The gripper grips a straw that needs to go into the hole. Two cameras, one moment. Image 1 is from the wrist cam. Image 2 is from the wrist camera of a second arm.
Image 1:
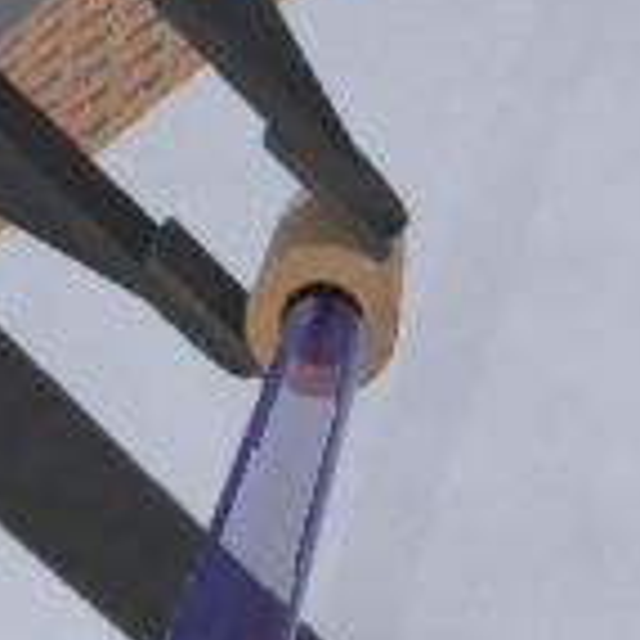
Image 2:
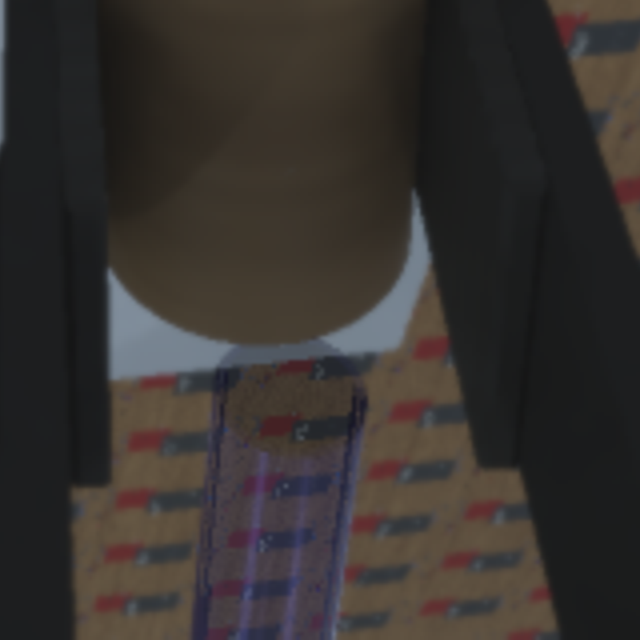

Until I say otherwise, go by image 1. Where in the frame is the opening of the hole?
(321, 324)
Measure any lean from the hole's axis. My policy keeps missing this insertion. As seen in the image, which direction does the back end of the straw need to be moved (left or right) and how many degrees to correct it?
Right, 2 degrees
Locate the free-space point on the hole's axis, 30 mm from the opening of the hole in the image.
(305, 397)
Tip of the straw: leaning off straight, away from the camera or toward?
Toward
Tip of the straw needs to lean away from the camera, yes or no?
Yes
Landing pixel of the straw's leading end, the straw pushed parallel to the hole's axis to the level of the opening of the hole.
(332, 306)
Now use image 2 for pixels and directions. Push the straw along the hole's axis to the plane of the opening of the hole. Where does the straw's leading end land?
(295, 230)
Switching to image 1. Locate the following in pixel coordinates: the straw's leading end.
(325, 337)
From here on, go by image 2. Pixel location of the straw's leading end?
(290, 392)
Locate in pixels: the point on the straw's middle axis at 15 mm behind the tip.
(271, 551)
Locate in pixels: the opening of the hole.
(253, 224)
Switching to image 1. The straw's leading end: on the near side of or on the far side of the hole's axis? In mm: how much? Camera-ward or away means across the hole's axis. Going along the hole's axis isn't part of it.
near side, 2.5 mm
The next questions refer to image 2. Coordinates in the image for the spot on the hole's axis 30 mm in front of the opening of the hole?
(247, 554)
